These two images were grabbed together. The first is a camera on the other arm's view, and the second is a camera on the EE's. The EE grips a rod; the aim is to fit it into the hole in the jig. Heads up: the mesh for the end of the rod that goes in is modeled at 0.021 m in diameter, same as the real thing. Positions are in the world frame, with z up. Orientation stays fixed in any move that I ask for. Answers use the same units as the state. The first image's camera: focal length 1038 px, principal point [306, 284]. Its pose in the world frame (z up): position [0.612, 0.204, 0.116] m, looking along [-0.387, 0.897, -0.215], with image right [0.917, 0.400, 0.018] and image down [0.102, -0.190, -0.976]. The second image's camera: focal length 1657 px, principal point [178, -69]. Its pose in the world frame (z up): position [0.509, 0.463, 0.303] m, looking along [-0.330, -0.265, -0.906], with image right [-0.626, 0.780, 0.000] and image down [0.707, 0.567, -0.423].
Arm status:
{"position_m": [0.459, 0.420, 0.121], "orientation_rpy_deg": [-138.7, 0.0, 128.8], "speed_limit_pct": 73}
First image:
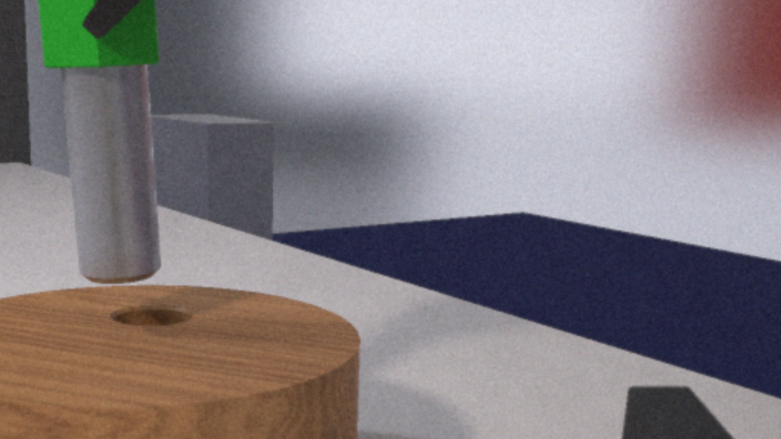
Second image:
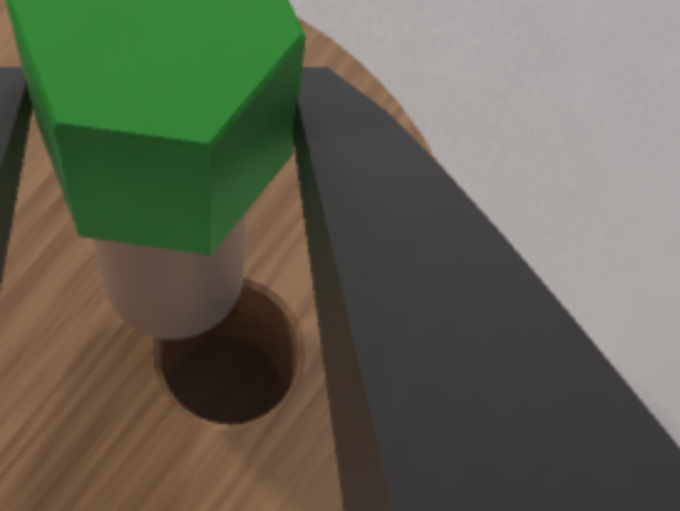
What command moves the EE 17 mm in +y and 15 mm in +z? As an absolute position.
[0.459, 0.437, 0.136]

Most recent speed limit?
73%
